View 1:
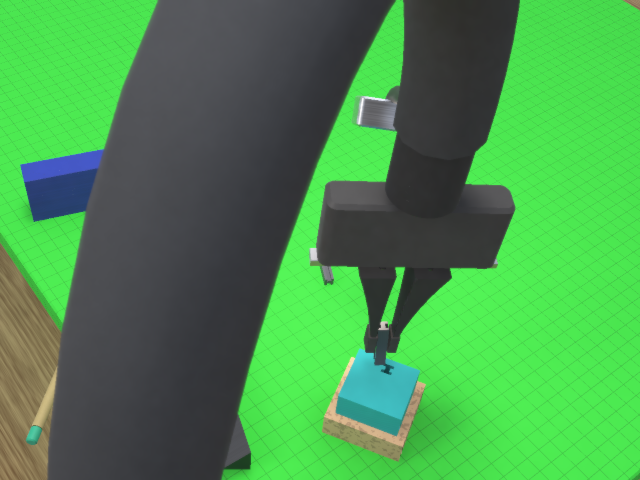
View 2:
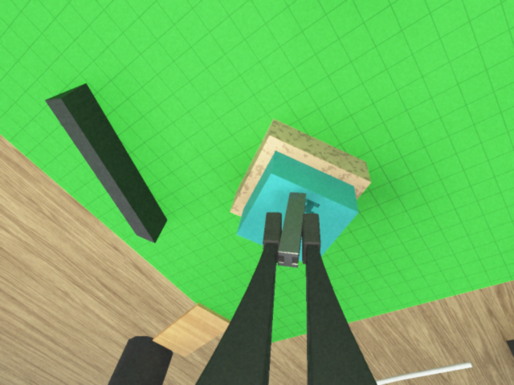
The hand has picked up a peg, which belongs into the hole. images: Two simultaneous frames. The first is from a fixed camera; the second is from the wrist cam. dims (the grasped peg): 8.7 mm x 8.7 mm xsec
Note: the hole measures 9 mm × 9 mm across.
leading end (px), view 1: (379, 361)
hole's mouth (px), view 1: (387, 369)
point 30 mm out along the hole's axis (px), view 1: (392, 347)
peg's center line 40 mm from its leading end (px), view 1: (382, 330)
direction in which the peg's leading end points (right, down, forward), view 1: [-0.02, 0.70, 0.71]
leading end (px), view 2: (297, 199)
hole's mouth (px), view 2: (309, 207)
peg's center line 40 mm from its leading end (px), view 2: (289, 250)
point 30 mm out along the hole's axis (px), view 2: (308, 245)
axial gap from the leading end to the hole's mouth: 2 mm
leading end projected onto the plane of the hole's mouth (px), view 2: (297, 196)
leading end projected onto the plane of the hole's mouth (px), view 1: (378, 362)
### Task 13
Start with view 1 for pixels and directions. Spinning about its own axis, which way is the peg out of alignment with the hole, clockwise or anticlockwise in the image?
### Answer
It's out anticlockwise.
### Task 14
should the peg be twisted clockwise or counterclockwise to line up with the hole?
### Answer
clockwise
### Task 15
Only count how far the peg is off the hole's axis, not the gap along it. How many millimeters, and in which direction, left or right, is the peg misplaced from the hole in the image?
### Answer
8 mm, left
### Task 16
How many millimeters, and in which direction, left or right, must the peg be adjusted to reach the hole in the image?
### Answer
8 mm, right
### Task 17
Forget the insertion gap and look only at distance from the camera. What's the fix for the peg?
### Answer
Move it toward the camera.
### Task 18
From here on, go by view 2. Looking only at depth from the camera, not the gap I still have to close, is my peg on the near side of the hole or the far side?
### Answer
It's on the near side.
